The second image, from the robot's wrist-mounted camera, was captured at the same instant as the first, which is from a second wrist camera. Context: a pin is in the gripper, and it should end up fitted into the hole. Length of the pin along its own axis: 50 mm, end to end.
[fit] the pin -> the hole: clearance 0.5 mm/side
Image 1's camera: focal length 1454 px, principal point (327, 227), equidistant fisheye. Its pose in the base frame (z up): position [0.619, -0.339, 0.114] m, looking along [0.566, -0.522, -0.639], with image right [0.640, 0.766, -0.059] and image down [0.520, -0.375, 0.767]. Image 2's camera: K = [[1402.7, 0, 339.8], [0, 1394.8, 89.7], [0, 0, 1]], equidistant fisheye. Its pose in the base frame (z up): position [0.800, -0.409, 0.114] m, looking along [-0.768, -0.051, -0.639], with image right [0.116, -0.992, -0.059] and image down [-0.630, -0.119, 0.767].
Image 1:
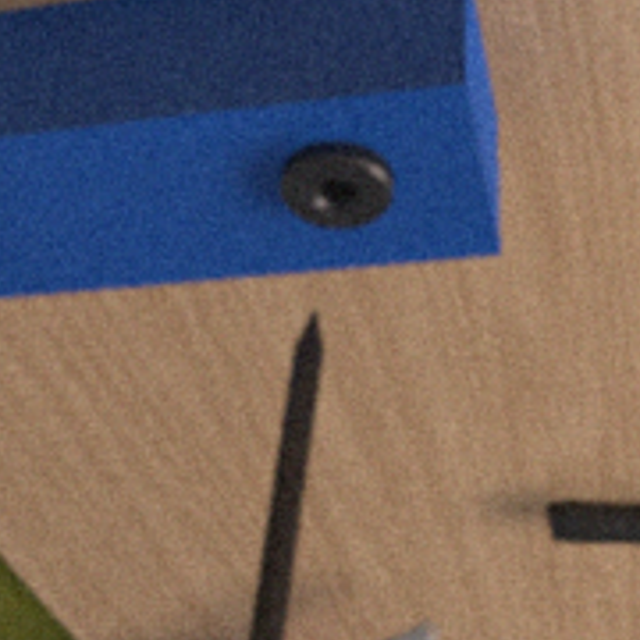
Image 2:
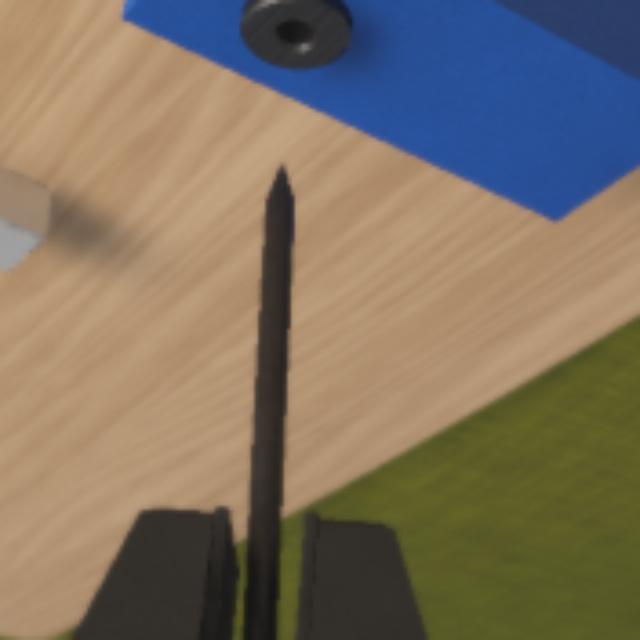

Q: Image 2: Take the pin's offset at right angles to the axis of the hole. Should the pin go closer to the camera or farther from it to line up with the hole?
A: Closer
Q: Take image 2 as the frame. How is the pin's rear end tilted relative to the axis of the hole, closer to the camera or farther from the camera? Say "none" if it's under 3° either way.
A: none
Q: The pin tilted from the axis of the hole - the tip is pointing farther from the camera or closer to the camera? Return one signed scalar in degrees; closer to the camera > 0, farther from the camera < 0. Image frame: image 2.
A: 2
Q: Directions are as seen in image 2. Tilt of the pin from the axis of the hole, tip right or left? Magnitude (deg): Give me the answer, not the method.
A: 3° left
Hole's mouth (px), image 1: (336, 196)
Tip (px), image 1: (314, 311)
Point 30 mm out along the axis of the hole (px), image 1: (316, 466)
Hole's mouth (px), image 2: (294, 36)
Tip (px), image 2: (282, 165)
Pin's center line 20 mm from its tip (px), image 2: (272, 357)
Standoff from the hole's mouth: 14.7 mm
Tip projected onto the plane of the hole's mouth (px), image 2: (294, 47)
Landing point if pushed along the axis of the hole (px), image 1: (324, 188)
